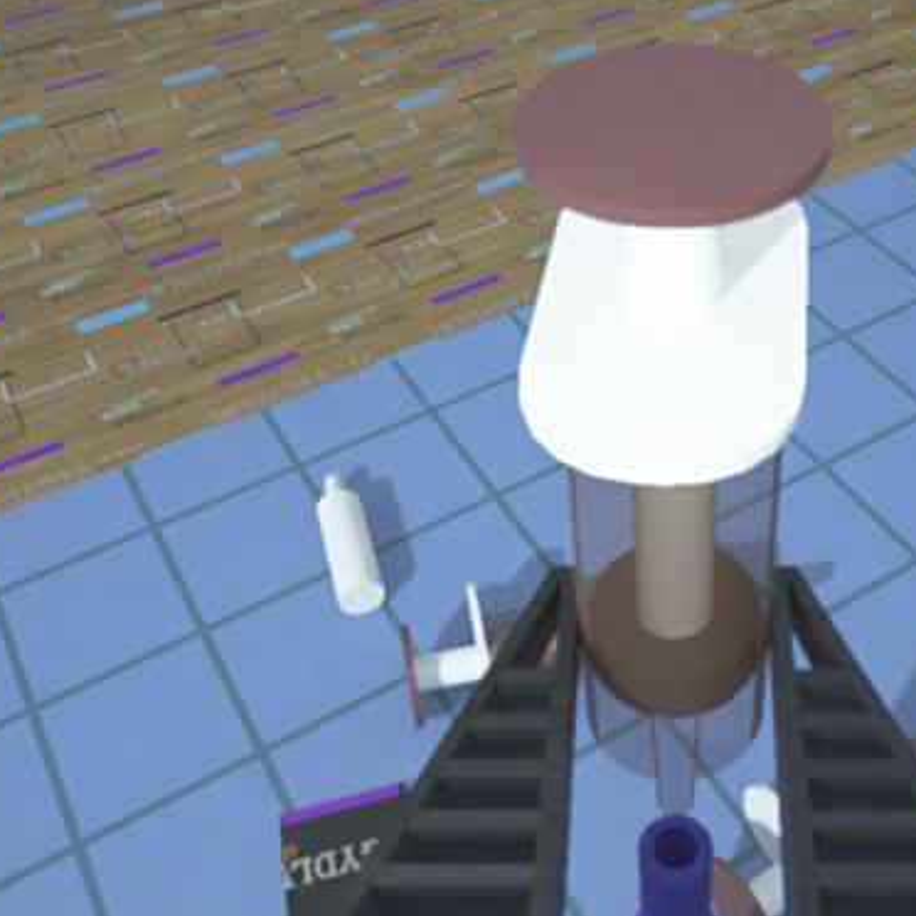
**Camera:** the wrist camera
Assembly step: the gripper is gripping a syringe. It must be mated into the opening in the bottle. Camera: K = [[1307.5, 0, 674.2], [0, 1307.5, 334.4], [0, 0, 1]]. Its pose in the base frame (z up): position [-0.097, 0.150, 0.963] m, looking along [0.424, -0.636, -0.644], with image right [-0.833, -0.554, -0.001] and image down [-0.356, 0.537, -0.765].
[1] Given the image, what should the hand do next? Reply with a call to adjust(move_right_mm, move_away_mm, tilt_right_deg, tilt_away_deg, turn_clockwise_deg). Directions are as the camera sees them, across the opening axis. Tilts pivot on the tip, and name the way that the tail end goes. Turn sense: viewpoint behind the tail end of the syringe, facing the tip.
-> adjust(0.0, -0.1, 0, 0, 0)

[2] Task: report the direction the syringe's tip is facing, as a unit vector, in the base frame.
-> [0.00, 0.00, -1.00]

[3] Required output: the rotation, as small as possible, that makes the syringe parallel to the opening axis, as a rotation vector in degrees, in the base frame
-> [0, 0, 0]

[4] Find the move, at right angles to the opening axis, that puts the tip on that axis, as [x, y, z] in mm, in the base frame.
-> [-0.1, 0.1, 0.0]
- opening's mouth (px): (675, 847)
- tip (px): (675, 801)
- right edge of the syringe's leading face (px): (693, 801)
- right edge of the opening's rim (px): (698, 847)
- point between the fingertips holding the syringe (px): (674, 583)
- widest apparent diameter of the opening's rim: 47 px
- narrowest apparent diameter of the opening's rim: 44 px
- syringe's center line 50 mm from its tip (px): (674, 490)
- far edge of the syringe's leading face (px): (675, 785)
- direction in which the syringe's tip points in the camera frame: [0.00, 0.76, 0.65]
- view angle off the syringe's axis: 30°
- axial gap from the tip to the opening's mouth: 10 mm
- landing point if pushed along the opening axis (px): (675, 846)
